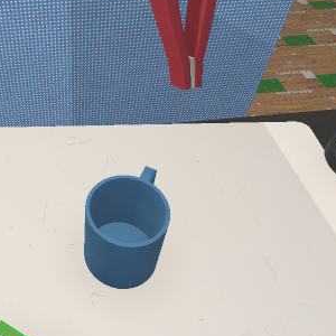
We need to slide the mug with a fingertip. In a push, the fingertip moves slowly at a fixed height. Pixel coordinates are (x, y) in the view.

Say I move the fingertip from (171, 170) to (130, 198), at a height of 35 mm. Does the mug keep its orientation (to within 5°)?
No

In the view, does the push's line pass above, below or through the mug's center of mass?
Above it
